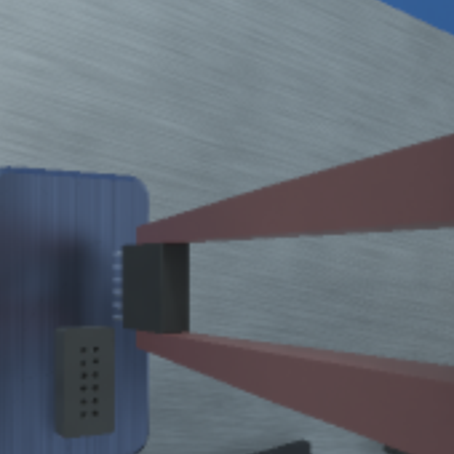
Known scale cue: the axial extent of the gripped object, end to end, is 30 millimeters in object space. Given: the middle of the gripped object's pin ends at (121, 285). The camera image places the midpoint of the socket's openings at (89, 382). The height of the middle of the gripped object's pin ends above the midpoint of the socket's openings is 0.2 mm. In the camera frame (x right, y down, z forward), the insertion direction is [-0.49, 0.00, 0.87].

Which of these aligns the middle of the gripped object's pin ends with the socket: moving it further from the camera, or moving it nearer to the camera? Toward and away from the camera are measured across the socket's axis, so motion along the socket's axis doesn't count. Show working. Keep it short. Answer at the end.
Tip at (121, 285), socket at (89, 382)
Gap along the axis ≈ 0.2 mm
Pushed straight in, it lands at (120, 285)
Its miss has a component of 13.5 px further from the camera
Scale that way ≈ 3.27 px/mm
Offset = 13.5 / 3.27 = 4.1 mm
Answer: nearer
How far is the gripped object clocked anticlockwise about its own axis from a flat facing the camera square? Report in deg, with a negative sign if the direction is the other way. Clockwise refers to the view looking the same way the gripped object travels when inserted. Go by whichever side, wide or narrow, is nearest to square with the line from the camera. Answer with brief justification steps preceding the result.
Across its tip, its midline runs from (120, 254) to (121, 317)
Square to the camera, that would run from (122, 254) to (119, 317)
So it's rolled about 3° anticlockwise
Answer: 3
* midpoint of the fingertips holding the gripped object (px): (146, 286)
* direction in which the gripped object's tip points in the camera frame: [-0.49, 0.00, 0.87]
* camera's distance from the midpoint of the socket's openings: 20.1 cm
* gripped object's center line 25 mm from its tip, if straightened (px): (166, 287)
